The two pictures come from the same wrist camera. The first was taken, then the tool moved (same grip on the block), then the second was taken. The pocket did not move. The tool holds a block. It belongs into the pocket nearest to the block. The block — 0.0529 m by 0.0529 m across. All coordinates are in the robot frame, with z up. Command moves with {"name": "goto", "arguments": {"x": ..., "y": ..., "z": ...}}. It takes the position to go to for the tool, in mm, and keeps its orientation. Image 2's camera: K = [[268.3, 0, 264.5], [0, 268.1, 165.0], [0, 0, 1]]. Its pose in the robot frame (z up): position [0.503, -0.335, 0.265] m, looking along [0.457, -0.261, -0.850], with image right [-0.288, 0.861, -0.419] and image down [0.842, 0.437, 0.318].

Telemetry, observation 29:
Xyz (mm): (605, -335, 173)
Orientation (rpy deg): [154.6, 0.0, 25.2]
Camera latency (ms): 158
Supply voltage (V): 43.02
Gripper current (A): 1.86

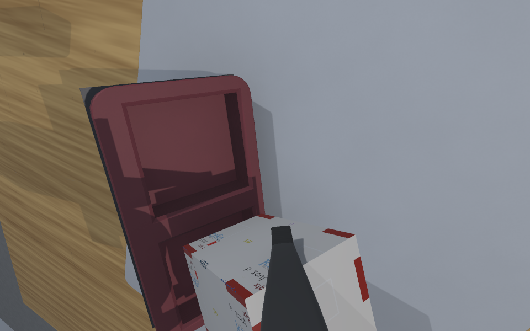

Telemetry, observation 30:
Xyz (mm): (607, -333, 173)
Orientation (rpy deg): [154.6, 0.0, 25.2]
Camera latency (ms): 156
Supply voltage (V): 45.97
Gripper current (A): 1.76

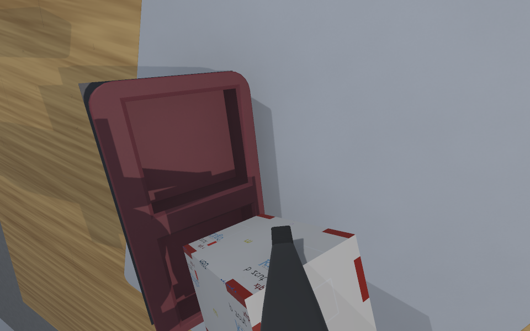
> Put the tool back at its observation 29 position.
{"name": "goto", "arguments": {"x": 605, "y": -335, "z": 173}}
